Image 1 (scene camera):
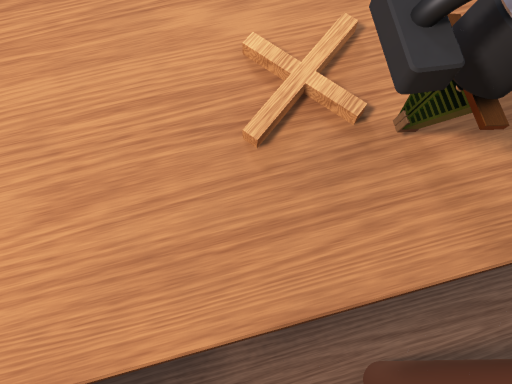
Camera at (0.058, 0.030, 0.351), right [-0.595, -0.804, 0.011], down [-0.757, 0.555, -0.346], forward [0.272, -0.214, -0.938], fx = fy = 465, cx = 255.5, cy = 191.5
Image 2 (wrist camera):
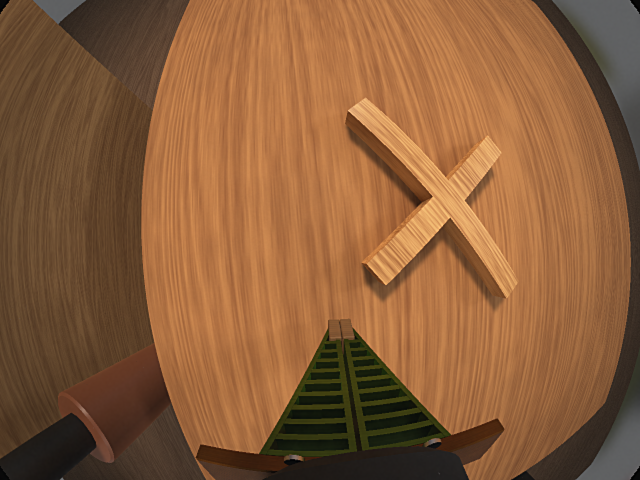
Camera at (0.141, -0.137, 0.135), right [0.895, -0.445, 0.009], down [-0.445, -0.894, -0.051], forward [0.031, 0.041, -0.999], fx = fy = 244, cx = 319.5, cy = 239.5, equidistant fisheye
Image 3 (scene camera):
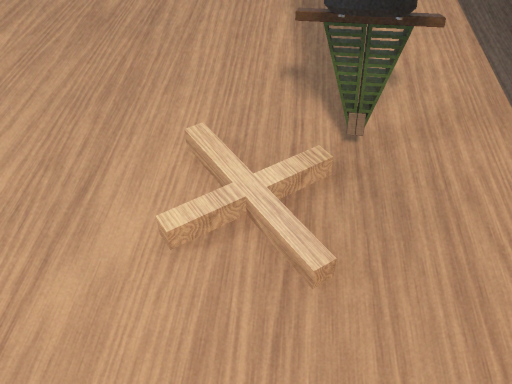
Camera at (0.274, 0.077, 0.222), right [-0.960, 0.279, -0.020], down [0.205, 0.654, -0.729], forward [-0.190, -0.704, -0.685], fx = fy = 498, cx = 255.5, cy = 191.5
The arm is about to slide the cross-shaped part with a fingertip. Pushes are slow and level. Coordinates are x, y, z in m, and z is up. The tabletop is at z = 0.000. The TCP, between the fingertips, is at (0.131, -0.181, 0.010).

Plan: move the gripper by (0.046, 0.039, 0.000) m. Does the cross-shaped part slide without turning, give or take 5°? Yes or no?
No

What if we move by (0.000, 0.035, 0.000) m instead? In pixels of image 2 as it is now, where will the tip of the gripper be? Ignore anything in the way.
(309, 276)
